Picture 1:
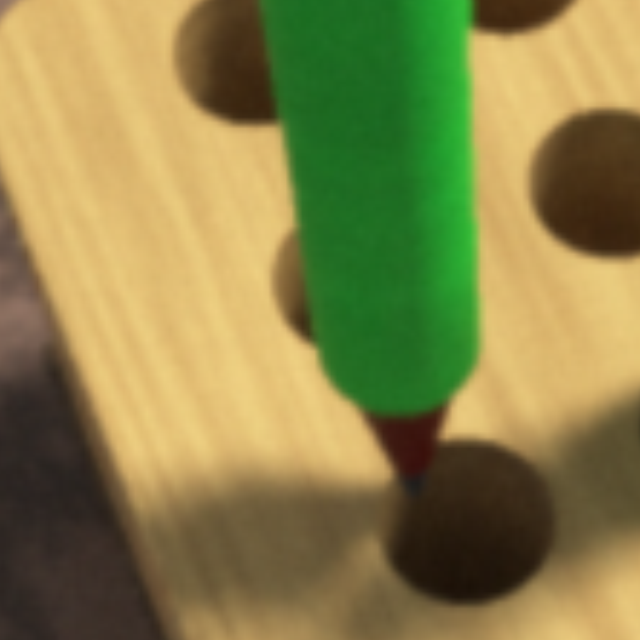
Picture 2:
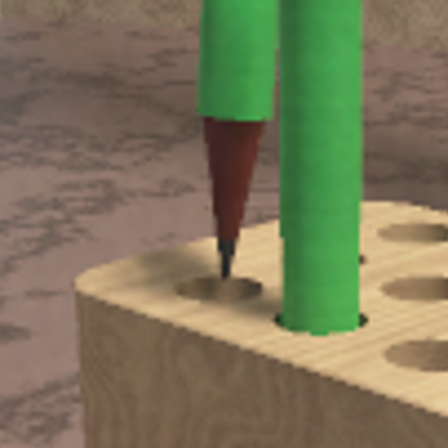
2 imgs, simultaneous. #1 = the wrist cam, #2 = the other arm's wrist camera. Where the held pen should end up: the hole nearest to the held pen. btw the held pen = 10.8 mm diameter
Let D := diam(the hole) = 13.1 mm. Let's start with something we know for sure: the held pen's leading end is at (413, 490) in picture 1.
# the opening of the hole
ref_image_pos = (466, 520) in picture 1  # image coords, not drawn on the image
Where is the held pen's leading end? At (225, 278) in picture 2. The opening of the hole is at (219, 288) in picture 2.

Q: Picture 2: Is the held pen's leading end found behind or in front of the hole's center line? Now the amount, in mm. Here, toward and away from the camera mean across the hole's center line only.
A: Behind, 4 mm
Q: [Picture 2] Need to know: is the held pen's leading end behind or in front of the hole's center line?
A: Behind
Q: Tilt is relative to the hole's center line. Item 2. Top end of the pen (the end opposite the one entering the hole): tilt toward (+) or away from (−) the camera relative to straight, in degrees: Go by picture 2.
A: -4°
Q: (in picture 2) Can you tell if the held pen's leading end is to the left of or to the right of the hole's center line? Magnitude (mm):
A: Right, 1 mm
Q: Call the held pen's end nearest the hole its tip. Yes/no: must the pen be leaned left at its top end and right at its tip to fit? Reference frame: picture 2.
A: yes
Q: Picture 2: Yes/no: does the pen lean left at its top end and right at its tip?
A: no
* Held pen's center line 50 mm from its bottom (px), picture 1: (376, 119)
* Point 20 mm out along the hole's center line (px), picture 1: (470, 424)
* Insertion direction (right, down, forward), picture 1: [-0.02, 0.36, 0.93]
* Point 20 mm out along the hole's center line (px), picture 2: (215, 148)
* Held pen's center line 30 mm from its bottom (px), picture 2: (236, 64)
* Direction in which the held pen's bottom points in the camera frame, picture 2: [-0.07, 0.92, 0.39]
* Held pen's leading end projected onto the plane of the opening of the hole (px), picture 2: (225, 279)
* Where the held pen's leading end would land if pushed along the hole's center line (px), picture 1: (413, 491)
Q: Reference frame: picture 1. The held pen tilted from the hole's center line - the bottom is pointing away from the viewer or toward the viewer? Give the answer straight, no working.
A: Toward
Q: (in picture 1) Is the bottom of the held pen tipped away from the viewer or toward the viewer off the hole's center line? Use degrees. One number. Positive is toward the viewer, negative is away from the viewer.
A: 6
